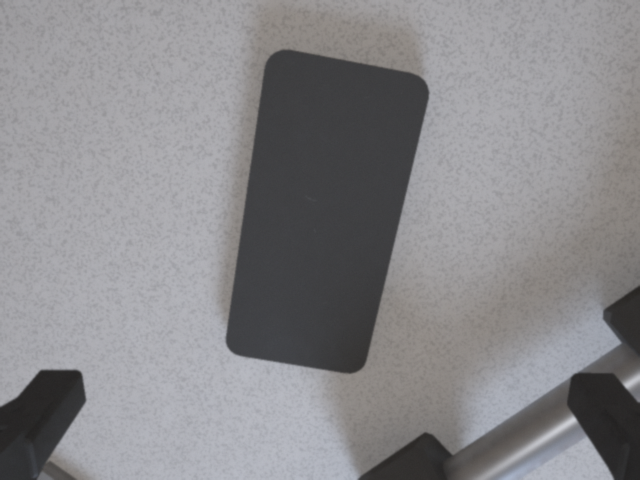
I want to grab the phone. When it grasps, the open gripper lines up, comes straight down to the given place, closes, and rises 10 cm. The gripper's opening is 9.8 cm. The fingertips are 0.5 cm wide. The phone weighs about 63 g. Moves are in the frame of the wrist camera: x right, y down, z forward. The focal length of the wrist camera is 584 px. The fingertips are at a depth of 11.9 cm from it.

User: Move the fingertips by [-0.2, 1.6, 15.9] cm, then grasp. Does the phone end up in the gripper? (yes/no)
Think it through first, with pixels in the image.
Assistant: Open fingertips: [214, 335] and [420, 336]
Their height above the table: 0.4 cm
Way in: clear.
The fingers overlap it by 0.4 cm from their tips.
Width at the pads: 6.8 cm
Once gripped, the pads press on it head-on.
Weight: about 63 g
Center of mass: [319, 224], 5.7 cm horizontally from the middle of where it's gripped
The pads can hold that.
Answer: yes
